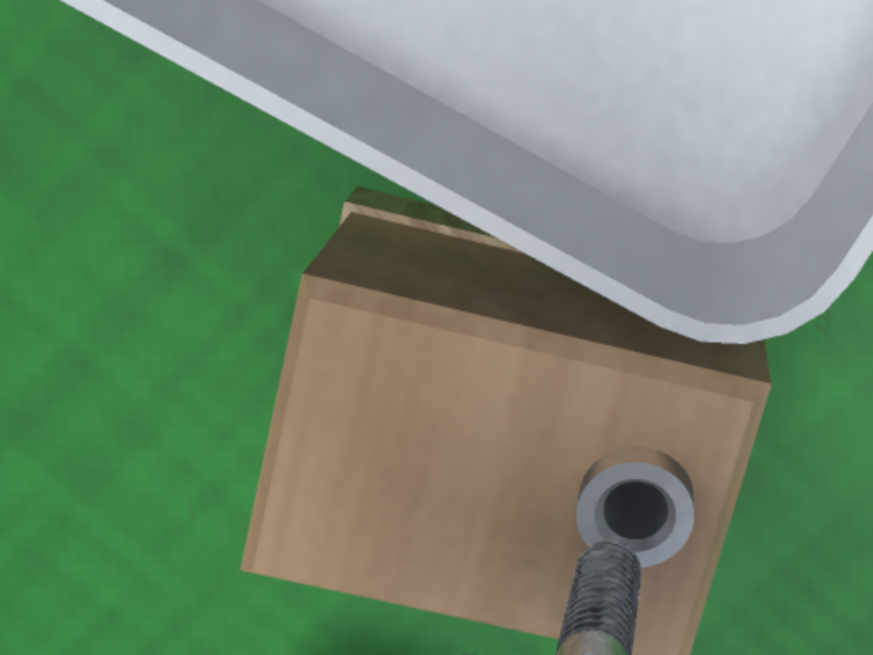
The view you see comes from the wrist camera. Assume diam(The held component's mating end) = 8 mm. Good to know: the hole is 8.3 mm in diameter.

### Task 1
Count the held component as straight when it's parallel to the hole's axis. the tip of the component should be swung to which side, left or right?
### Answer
left
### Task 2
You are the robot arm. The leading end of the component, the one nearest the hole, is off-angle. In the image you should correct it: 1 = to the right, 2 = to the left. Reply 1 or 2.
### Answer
2
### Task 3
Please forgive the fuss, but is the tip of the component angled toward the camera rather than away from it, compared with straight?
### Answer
No
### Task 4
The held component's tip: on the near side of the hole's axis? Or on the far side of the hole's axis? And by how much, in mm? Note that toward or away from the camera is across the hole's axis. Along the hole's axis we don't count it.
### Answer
Far side, 1.2 mm
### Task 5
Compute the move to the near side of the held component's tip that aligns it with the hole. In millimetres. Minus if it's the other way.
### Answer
1.2
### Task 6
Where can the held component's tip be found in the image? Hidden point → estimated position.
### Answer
[609, 570]
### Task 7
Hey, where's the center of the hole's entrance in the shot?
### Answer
[635, 515]
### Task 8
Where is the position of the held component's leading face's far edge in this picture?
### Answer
[606, 601]
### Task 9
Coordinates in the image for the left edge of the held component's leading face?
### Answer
[576, 567]
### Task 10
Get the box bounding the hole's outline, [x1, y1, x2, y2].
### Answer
[602, 486, 667, 544]
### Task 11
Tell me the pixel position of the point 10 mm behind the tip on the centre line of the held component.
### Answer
[600, 620]
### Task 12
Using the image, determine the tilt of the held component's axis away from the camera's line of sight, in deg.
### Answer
30°
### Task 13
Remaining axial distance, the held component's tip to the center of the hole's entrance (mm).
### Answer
8.9 mm
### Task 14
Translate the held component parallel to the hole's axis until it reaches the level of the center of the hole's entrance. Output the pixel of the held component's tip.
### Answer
[613, 522]
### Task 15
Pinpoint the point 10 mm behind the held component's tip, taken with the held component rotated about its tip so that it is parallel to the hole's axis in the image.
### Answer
[603, 631]
